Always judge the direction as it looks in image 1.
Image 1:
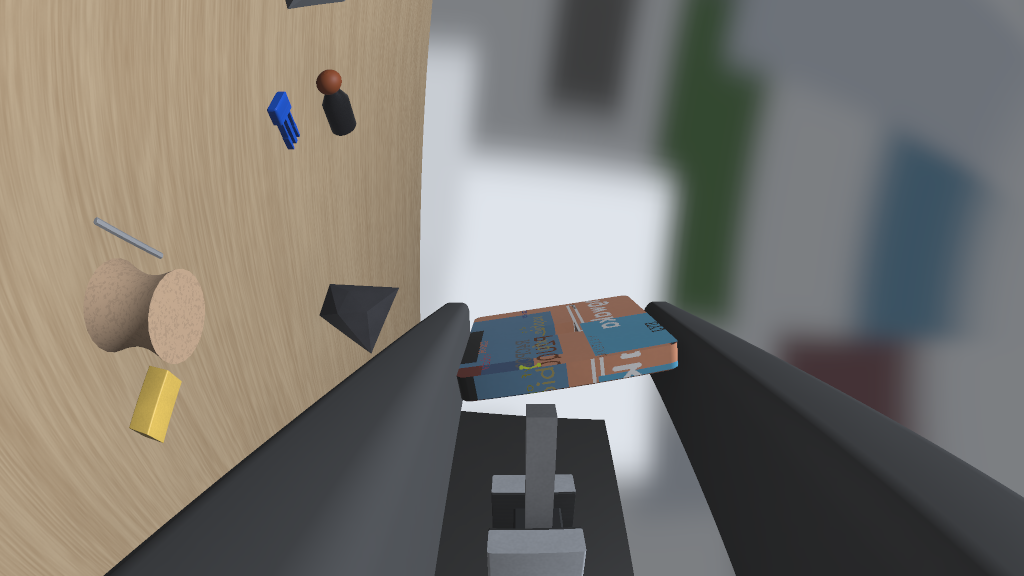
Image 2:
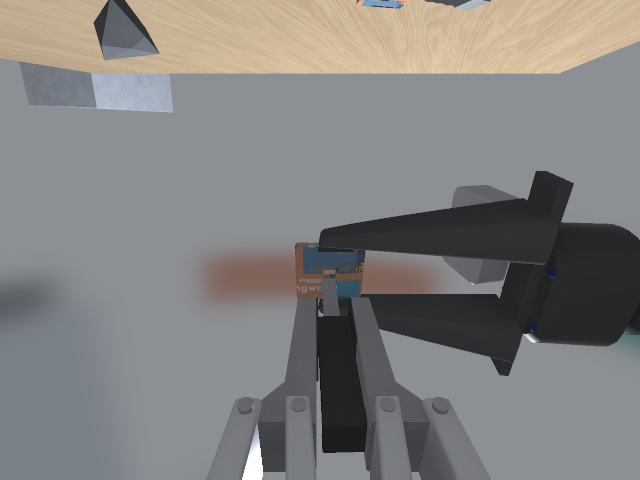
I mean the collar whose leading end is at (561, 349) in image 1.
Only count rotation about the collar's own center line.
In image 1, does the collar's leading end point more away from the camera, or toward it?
Away
